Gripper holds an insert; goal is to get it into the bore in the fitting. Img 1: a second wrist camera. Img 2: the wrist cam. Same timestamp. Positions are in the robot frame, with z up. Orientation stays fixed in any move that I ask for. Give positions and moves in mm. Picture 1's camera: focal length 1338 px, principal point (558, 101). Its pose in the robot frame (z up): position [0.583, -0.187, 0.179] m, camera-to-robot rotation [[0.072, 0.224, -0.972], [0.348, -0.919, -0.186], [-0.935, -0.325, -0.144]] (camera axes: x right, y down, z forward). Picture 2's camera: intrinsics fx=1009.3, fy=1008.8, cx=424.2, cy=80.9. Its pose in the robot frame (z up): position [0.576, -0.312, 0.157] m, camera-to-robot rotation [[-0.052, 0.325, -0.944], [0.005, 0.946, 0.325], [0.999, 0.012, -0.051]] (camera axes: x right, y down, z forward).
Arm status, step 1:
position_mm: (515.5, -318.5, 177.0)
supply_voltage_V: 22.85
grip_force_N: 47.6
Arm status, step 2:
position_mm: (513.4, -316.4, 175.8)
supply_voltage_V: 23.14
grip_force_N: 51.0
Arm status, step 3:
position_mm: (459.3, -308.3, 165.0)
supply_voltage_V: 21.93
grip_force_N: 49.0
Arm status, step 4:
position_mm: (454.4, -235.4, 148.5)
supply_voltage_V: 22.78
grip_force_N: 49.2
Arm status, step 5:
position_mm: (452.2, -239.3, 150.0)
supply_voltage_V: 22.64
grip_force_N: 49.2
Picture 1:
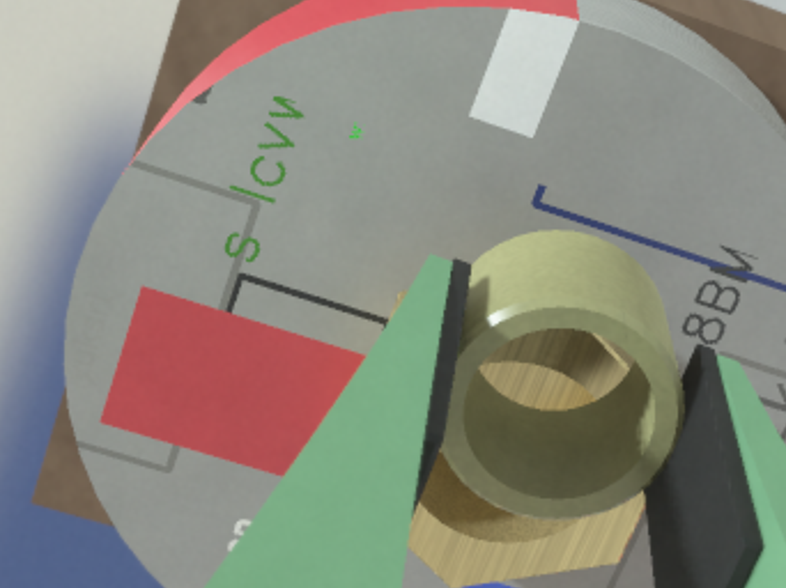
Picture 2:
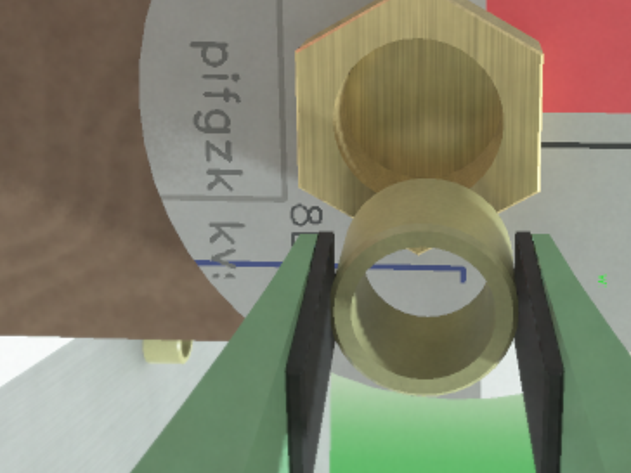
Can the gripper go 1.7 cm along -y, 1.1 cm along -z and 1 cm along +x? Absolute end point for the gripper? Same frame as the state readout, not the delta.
(462.2, -256.3, 139.0)
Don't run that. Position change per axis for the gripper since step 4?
(-2.2, -3.9, 1.5)
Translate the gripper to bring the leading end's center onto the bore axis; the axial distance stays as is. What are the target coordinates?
(449.8, -258.5, 148.4)
